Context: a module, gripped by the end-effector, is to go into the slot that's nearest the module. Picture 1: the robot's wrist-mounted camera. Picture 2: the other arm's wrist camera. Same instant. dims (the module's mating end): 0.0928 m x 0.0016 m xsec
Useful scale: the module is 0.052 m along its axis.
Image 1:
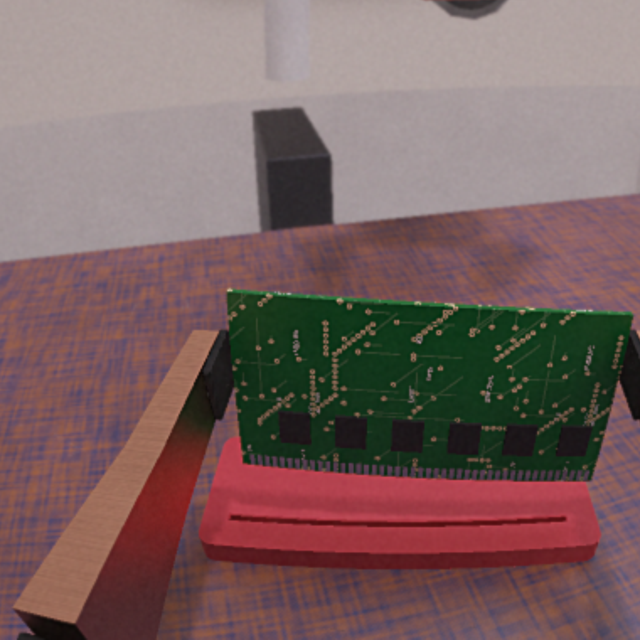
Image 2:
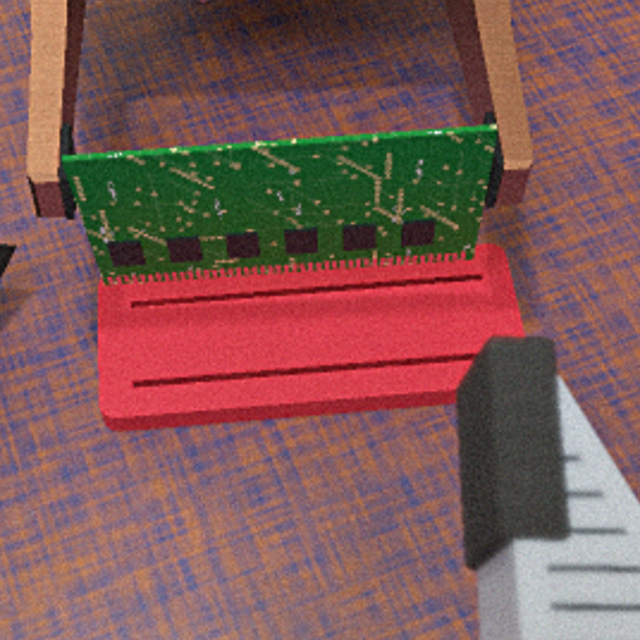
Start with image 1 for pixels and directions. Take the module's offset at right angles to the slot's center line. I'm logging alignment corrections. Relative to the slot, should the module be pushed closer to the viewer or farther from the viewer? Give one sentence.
It should be pushed closer to the viewer.
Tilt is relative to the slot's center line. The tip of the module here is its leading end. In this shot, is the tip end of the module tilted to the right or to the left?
It's tilted to the left.
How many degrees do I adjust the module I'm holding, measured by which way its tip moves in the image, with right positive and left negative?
2°
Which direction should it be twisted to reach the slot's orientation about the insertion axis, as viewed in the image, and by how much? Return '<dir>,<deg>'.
counterclockwise,2
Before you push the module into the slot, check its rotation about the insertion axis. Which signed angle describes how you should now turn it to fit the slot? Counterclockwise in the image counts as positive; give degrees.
+2°
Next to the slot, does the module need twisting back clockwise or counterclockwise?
counterclockwise
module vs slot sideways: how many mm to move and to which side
5.3 mm, left
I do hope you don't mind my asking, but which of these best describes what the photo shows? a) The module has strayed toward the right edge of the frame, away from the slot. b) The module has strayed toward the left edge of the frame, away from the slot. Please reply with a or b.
a
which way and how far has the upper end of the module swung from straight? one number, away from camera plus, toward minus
+3°
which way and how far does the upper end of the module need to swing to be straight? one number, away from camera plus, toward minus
-3°
